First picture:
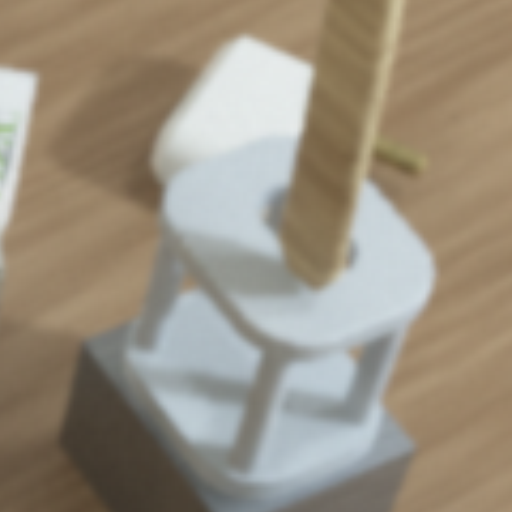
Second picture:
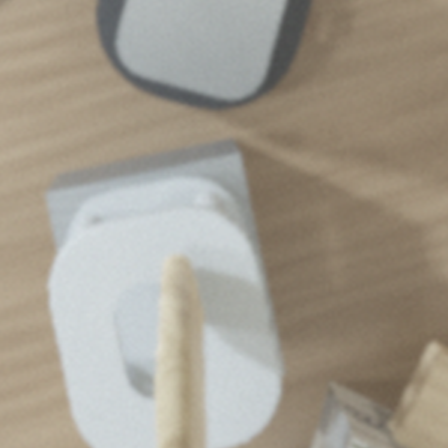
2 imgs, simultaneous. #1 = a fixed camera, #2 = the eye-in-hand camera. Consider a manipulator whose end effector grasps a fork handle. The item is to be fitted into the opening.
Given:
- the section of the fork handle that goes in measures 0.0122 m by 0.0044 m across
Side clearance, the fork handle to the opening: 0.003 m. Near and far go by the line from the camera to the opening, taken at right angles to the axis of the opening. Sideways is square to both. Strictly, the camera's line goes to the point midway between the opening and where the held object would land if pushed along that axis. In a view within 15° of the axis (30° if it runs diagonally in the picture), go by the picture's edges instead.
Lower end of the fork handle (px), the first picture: (305, 275)
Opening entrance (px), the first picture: (307, 229)
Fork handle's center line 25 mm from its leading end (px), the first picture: (333, 145)
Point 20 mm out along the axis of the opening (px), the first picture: (335, 140)
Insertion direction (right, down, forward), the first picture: [-0.02, 0.64, 0.77]
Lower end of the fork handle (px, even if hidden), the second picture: (183, 283)
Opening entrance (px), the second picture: (153, 341)
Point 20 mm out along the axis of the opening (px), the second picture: (151, 377)
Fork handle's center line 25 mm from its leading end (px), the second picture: (182, 347)
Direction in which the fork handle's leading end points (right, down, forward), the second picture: [0.02, -0.14, 0.99]
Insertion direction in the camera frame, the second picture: [0.00, 0.00, 1.00]
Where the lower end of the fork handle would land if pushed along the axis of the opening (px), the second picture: (183, 281)
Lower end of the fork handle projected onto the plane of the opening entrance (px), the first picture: (303, 281)
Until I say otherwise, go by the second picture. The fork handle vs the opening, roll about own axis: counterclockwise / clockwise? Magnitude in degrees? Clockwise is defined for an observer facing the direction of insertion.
2 degrees counterclockwise
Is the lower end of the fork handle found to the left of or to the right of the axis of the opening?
Right
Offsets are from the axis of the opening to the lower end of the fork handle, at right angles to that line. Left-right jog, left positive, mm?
4.6 mm
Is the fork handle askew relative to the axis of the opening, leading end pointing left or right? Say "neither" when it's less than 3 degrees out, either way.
neither
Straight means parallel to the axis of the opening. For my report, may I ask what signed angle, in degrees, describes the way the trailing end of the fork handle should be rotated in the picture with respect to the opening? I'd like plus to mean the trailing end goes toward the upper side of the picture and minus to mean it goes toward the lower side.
+8°
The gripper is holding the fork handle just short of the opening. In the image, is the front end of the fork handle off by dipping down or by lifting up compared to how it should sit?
up
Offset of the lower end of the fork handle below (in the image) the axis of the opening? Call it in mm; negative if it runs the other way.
-9.1
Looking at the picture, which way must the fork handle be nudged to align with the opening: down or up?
Down
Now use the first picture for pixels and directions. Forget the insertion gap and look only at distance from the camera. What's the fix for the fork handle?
Move it away from the camera.
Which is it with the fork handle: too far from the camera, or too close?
Too close to the camera, 10.0 mm.
